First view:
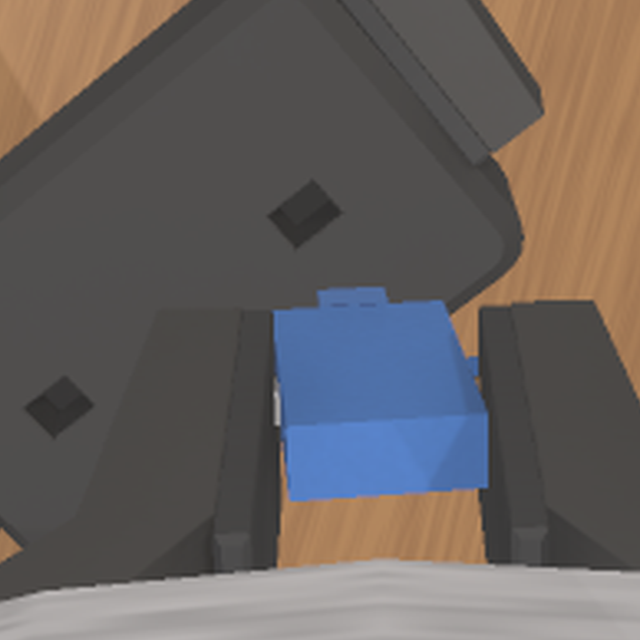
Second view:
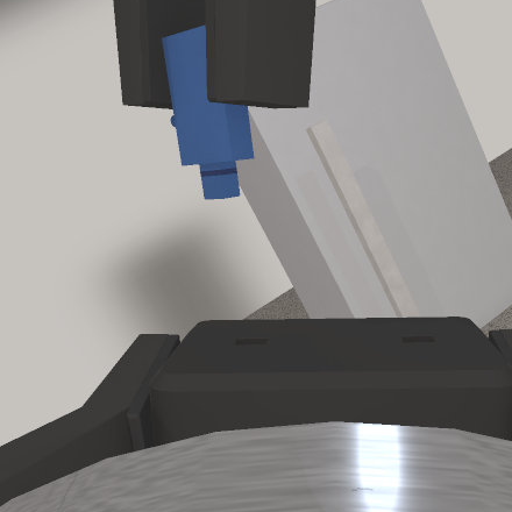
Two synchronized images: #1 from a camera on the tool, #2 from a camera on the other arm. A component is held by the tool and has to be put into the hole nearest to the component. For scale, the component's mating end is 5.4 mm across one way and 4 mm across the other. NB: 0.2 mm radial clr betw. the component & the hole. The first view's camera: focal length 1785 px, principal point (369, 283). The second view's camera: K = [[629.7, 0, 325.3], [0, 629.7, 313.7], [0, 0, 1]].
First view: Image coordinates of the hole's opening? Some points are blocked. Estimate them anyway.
(304, 215)
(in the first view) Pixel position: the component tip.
(350, 310)
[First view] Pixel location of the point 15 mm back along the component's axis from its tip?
(368, 380)
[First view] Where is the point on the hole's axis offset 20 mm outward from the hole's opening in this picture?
(305, 297)
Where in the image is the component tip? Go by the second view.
(222, 197)
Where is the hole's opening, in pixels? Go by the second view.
(251, 340)
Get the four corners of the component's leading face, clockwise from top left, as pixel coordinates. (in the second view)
(204, 199), (220, 197), (240, 196), (224, 198)
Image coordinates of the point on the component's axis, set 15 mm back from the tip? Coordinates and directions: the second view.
(210, 113)
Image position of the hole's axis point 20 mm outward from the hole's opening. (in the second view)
(246, 238)
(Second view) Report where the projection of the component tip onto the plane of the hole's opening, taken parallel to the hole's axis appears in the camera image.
(230, 340)
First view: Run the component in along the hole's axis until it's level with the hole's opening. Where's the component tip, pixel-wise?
(342, 195)
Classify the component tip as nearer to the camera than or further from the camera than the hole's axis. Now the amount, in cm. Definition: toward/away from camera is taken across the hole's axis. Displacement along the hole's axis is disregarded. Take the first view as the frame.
0.20 cm nearer
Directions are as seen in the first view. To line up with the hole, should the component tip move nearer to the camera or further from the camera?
Further
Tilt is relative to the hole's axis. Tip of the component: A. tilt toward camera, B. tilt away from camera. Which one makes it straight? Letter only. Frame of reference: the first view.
A
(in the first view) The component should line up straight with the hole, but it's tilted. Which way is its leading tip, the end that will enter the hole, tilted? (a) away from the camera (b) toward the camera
a
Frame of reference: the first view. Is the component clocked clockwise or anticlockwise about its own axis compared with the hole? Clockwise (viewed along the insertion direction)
Clockwise
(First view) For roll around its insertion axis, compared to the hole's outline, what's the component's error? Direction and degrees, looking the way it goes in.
Clockwise 38°
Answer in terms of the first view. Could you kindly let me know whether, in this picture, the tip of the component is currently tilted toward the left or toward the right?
The tip is tilted toward the left.
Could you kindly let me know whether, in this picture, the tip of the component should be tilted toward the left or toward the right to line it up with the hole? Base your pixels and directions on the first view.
The tip should be tilted toward the right.
